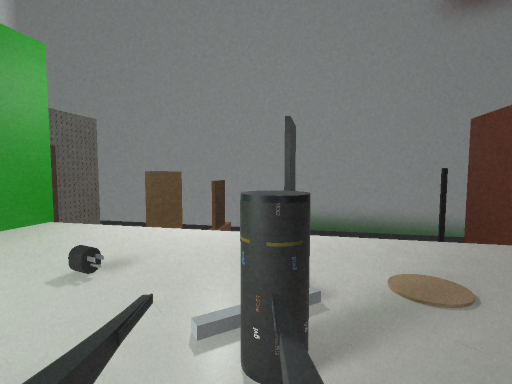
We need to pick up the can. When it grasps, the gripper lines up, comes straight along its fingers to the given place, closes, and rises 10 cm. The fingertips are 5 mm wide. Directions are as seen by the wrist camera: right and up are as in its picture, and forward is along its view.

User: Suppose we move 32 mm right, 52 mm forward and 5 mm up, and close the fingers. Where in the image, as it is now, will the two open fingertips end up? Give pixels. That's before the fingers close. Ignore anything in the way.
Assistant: [226, 263] and [313, 263]

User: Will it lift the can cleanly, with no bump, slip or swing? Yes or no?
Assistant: No
